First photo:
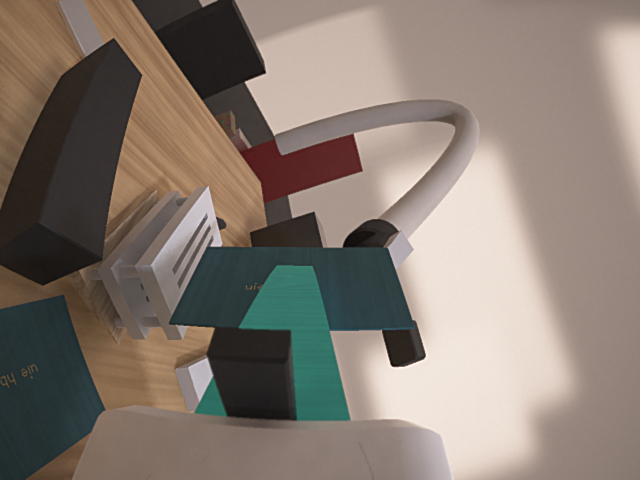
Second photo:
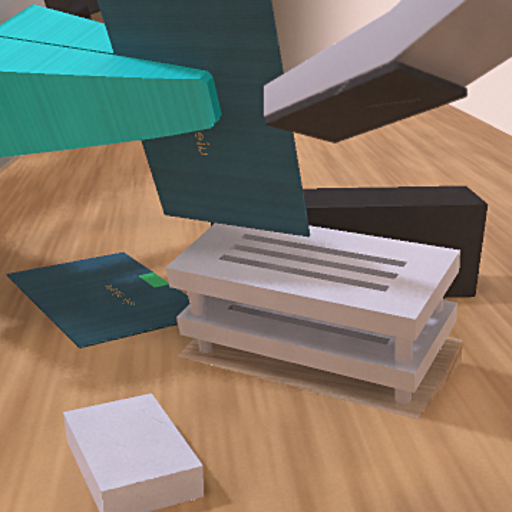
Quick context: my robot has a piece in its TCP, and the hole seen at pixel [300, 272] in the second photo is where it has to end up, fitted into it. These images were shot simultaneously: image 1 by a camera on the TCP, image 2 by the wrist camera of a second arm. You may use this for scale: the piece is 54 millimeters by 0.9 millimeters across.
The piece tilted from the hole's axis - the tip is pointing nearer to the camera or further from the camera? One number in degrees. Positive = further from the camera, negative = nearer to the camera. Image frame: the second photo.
5

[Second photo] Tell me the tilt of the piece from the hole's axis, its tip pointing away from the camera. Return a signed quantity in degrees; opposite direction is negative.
5

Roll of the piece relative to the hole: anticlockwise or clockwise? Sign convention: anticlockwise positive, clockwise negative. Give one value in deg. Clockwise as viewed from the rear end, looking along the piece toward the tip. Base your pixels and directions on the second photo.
0

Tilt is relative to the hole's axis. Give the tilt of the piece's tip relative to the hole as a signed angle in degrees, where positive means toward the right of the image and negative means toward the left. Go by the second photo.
+4°

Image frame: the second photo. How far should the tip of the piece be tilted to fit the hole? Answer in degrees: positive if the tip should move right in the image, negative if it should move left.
-4°

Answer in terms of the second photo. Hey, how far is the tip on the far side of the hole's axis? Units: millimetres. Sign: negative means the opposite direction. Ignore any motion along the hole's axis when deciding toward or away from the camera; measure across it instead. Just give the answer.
22.7
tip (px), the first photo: (190, 279)
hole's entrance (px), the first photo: (199, 263)
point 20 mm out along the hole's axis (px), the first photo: (237, 260)
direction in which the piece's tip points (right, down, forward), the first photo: [-1.00, -0.01, -0.01]
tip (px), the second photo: (234, 225)
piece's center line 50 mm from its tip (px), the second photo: (196, 72)
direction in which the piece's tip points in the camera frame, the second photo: [0.18, 0.70, 0.69]
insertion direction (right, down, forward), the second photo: [0.11, 0.76, 0.64]
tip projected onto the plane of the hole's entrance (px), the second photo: (236, 242)
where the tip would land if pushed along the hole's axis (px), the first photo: (176, 280)
